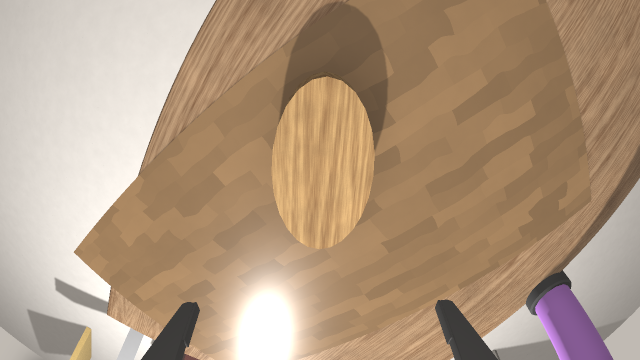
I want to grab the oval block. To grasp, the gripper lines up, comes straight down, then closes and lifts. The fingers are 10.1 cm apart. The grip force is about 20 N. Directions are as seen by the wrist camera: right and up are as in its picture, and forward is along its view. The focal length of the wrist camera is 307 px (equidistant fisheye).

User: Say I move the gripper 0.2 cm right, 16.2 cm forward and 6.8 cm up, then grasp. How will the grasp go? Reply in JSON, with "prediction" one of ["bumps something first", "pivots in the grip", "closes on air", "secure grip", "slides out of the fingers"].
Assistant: {"prediction": "secure grip"}

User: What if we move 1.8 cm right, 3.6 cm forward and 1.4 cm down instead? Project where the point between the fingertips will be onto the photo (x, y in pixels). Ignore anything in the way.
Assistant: (351, 306)

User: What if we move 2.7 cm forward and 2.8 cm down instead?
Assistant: (318, 338)

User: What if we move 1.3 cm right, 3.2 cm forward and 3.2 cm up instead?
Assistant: (344, 224)

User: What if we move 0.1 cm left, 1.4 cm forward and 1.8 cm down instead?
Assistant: (314, 333)

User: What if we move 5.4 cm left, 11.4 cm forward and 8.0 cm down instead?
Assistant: (254, 338)

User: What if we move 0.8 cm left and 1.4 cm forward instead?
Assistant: (300, 298)

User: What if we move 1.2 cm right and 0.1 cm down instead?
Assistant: (346, 314)
